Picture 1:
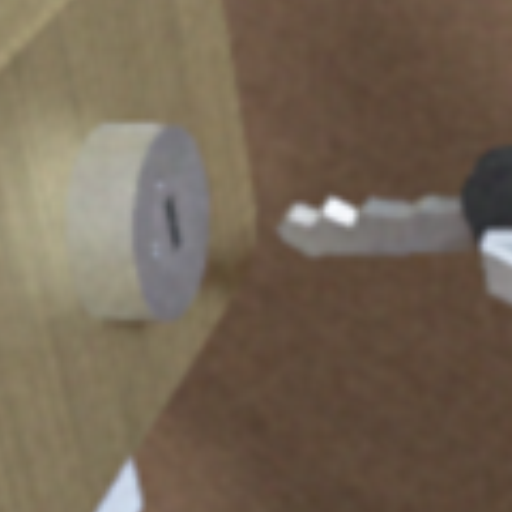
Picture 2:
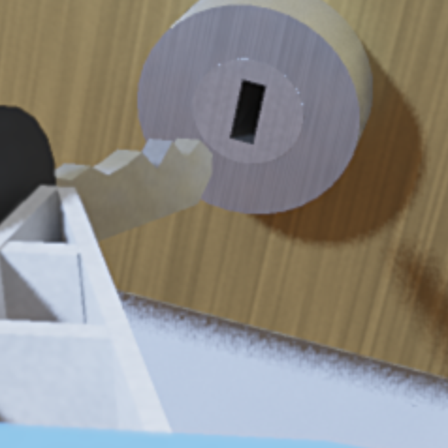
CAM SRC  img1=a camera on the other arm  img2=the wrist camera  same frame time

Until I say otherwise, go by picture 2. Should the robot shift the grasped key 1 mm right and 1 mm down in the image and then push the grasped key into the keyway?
No. Tilt the grasped key's tail end 10.4° right and 14.8° down in the image, pivoting on its leading end. Roll it 14.1° clockwise, as seen from its tail end. Then make that move, and slide it straight in.
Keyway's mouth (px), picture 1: [172, 224]
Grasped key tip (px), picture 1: [284, 228]
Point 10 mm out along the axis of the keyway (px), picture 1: [239, 226]
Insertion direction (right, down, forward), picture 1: [-0.93, -0.06, 0.36]
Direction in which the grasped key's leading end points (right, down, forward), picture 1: [-0.77, -0.03, 0.64]
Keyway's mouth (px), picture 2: [247, 112]
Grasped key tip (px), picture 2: [200, 163]
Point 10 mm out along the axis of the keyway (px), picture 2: [226, 143]
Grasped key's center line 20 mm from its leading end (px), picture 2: [102, 194]
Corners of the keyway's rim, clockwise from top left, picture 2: [242, 78], [266, 85], [253, 144], [229, 138]
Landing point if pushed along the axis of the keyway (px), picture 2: [241, 106]
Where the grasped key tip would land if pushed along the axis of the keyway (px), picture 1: [169, 224]
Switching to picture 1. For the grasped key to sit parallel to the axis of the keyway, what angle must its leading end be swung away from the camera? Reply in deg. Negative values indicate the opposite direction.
-17.9
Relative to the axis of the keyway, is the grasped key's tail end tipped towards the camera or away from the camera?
Towards
